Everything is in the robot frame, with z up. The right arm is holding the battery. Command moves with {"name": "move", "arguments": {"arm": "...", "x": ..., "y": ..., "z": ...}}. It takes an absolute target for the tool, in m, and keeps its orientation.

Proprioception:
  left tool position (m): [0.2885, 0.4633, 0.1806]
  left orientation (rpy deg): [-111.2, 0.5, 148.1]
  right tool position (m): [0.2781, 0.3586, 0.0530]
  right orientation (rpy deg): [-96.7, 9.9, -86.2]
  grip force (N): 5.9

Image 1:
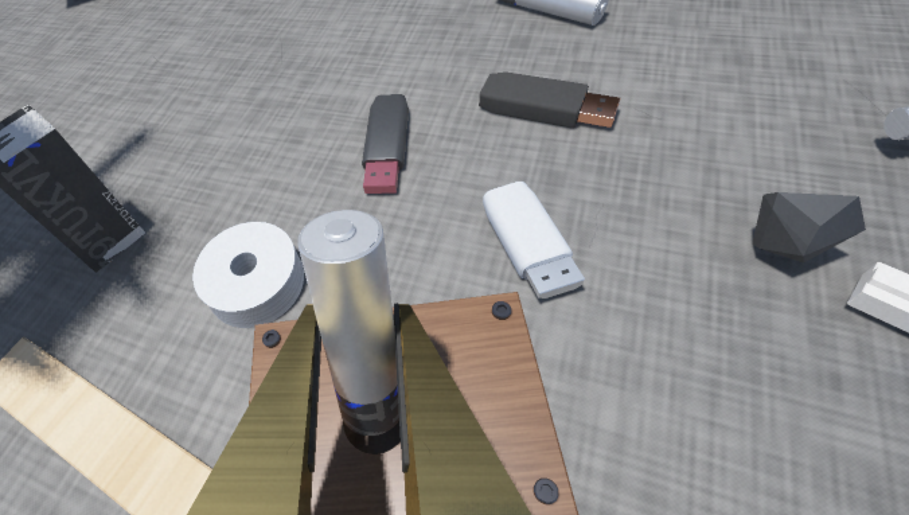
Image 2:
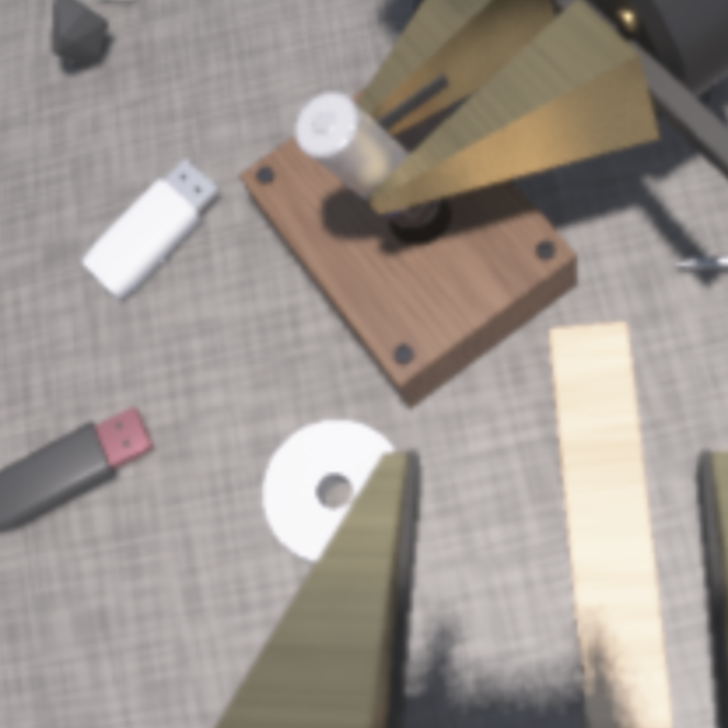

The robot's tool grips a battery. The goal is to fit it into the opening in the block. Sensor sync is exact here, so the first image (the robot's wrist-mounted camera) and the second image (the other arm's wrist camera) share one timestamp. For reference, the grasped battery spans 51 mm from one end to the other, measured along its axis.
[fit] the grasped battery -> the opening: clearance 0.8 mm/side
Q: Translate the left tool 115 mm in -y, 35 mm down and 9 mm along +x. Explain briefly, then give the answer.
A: Now at [0.2885, 0.4633, 0.1806]
Move by [0.0090, -0.1150, -0.0350]
x: 0.2885 + 0.0090 = 0.2975
y: 0.4633 - 0.1150 = 0.3483
z: 0.1806 - 0.0350 = 0.1456
Answer: {"name": "move", "arguments": {"arm": "left", "x": 0.2975, "y": 0.3483, "z": 0.1456}}
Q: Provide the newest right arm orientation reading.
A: [-96.7, 9.9, -86.2]
